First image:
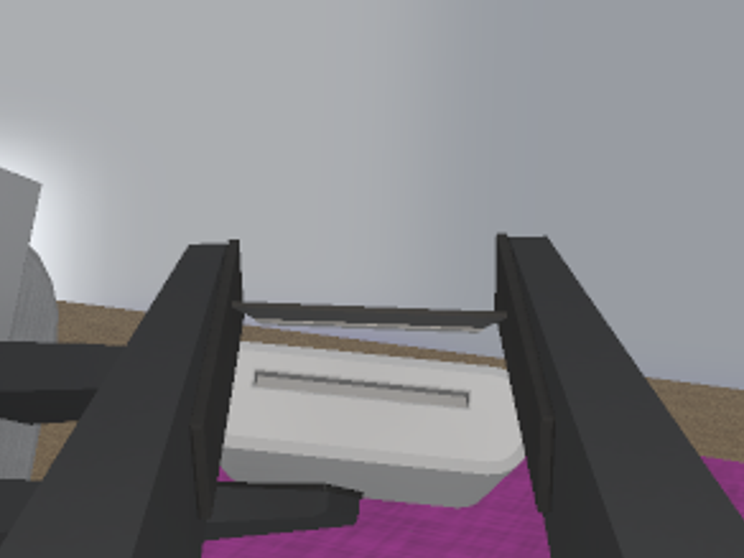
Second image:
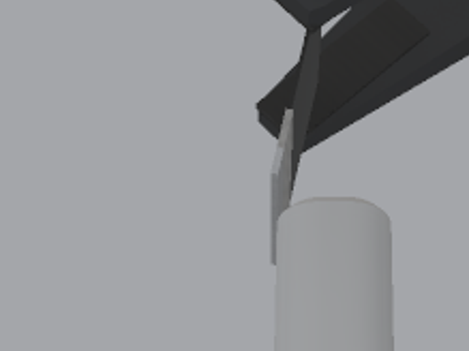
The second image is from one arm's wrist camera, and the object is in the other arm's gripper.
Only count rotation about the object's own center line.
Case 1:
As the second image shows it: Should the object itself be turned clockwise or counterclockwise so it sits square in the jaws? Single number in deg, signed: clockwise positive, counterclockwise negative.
3

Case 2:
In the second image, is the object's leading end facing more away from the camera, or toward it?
Toward

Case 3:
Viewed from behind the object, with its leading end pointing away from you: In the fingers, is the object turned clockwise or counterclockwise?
Clockwise

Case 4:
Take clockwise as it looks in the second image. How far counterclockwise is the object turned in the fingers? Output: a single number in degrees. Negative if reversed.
3
